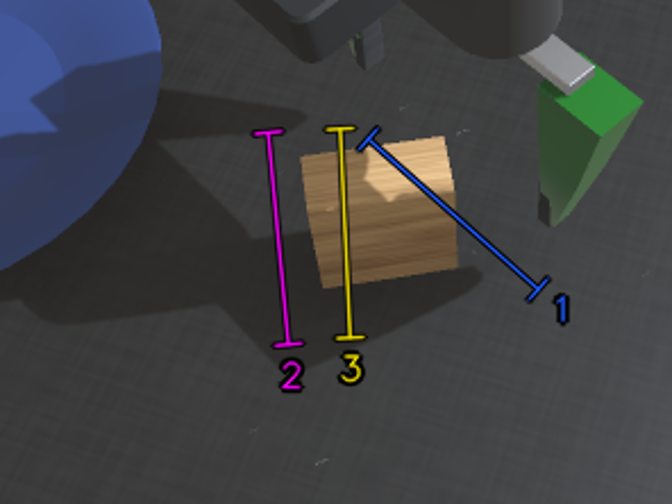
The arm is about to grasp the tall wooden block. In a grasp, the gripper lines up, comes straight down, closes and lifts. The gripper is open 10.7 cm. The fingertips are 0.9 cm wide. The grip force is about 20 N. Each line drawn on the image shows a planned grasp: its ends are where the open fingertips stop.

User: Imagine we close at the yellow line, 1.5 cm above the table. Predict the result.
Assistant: It's held firmly, and lifts cleanly.
